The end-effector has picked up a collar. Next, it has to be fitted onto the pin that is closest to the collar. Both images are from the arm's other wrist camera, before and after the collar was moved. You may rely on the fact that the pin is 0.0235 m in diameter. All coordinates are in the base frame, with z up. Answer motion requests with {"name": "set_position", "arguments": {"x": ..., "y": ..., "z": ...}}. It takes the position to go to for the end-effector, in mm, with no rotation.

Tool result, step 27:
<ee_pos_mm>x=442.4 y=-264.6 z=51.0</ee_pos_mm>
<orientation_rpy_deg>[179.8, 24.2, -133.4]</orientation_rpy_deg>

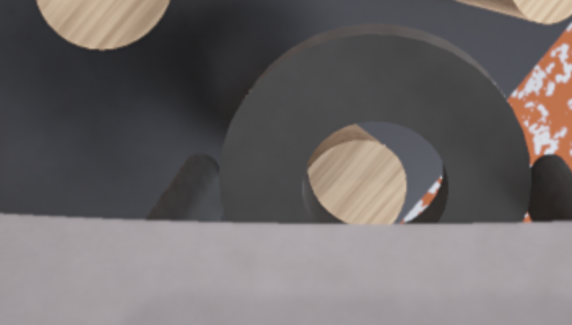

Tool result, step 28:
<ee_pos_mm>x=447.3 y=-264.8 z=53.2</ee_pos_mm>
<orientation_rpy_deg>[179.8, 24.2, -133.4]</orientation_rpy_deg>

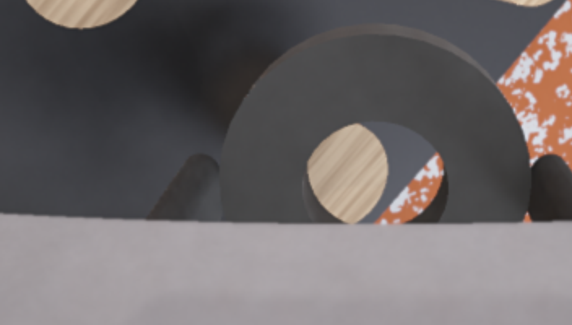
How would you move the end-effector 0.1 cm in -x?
{"name": "set_position", "arguments": {"x": 446.3, "y": -264.8, "z": 53.2}}

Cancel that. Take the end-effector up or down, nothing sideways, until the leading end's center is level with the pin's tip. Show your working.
Now at x=447.3 y=-264.8 z=53.2
Move by x=0.0 y=0.0 z=-12.9
x: 447.3 + 0.0 = 447.3
y: -264.8 + 0.0 = -264.8
z: 53.2 - 12.9 = 40.3
Answer: {"name": "set_position", "arguments": {"x": 447.3, "y": -264.8, "z": 40.3}}
